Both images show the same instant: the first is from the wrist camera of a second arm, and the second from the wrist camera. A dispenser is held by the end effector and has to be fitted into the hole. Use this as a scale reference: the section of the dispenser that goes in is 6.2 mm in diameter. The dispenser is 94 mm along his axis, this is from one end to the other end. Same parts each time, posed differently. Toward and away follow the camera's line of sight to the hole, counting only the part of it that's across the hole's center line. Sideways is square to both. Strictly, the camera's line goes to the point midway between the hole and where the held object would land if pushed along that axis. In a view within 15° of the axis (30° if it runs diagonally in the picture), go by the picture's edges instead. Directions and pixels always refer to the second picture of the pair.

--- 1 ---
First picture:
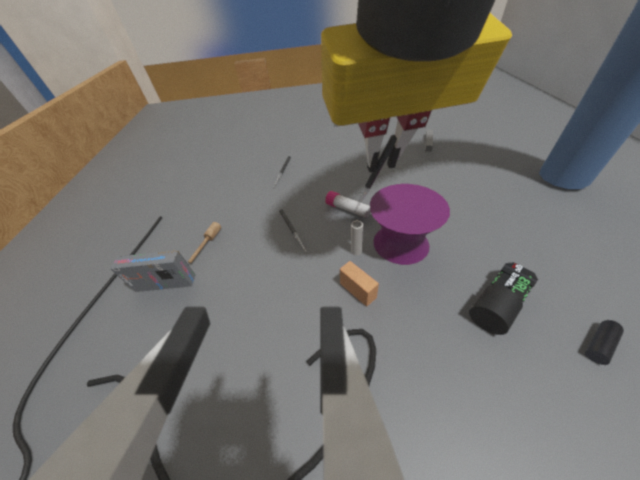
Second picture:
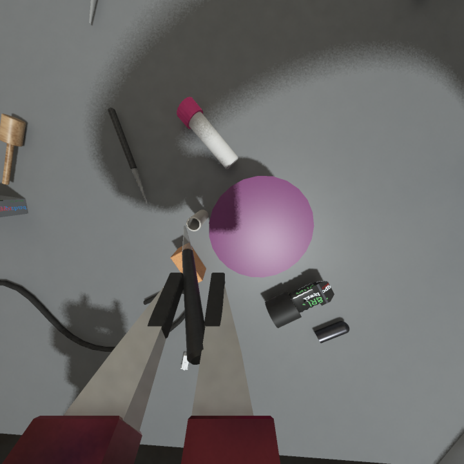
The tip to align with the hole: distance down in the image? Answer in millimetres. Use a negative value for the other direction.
2.3

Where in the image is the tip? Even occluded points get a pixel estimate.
(184, 226)

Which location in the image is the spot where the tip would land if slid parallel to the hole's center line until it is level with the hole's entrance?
(190, 221)

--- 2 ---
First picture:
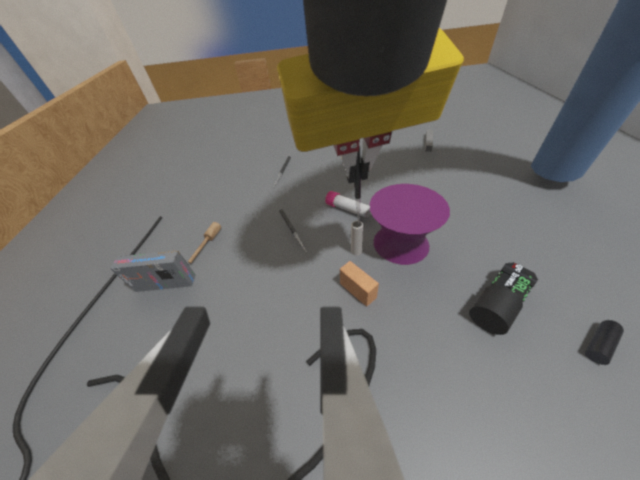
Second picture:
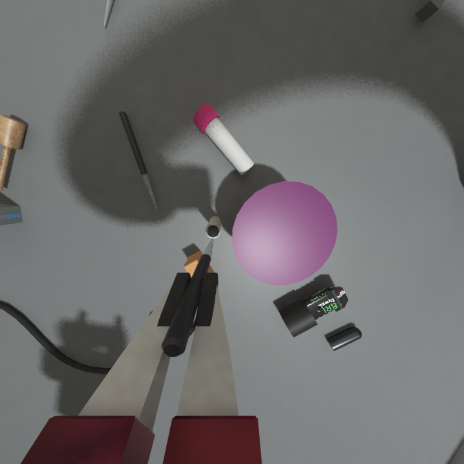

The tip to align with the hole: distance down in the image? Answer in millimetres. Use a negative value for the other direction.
-5.0

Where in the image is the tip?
(213, 238)

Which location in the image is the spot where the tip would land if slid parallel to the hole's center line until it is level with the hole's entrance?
(213, 237)

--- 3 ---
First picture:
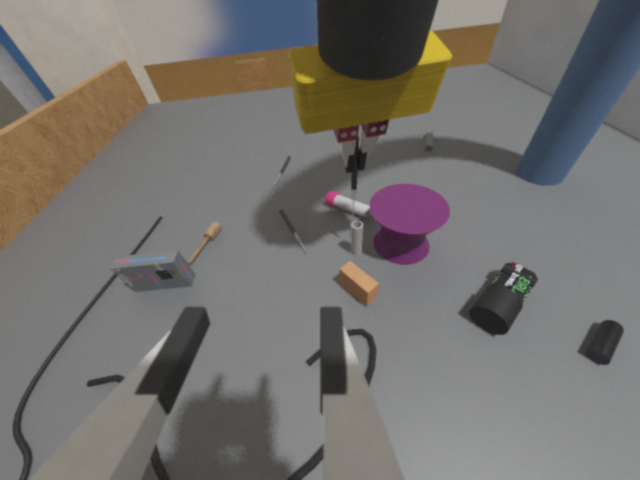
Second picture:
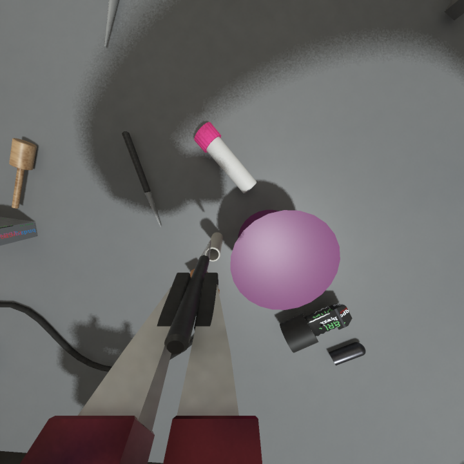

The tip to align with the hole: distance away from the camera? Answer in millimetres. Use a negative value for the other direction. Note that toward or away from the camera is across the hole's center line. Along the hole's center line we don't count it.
11.4

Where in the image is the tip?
(210, 241)

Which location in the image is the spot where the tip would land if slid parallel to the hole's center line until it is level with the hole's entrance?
(210, 240)

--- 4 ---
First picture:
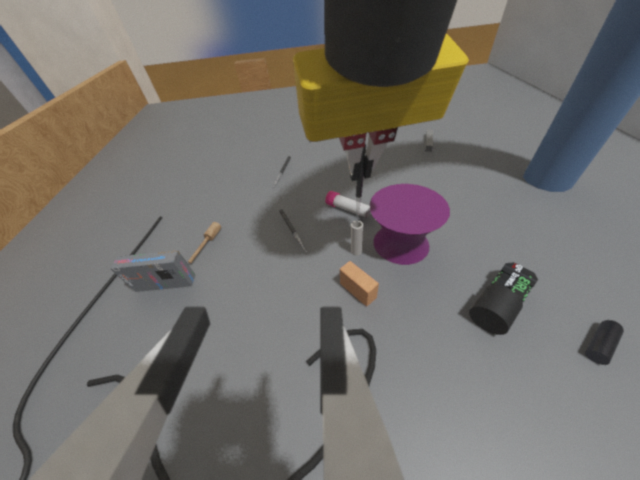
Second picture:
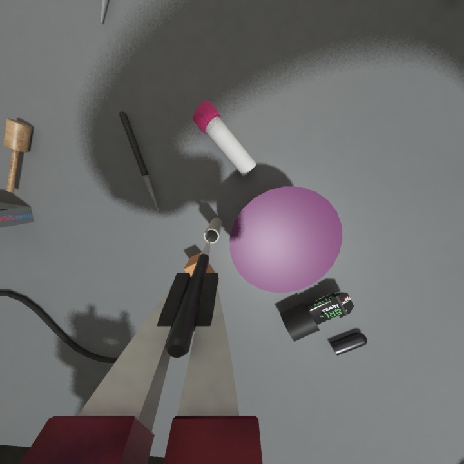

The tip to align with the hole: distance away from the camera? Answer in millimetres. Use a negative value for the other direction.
-1.4

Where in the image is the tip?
(209, 238)

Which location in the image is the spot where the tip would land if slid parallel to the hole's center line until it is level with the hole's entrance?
(210, 237)

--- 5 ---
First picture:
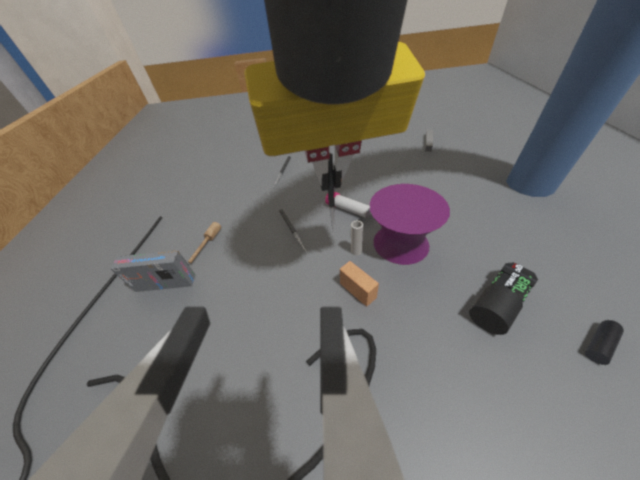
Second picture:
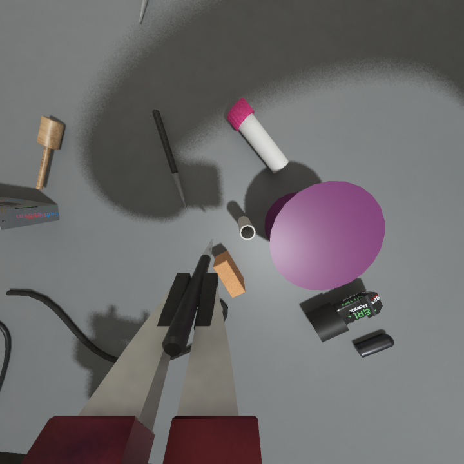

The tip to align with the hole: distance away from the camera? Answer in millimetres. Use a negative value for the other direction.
-6.9

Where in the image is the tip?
(212, 239)

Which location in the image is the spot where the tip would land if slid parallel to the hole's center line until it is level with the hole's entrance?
(212, 239)

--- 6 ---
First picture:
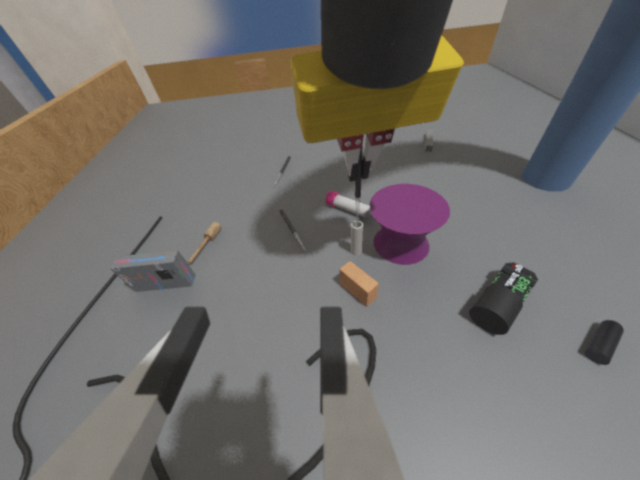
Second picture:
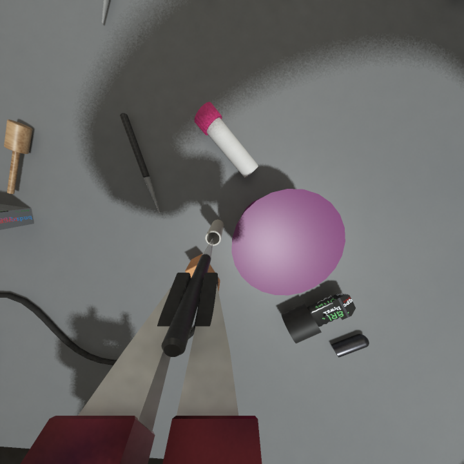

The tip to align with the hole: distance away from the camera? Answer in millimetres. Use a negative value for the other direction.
0.0

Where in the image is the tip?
(213, 238)

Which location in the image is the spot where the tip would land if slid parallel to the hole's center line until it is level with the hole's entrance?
(213, 238)
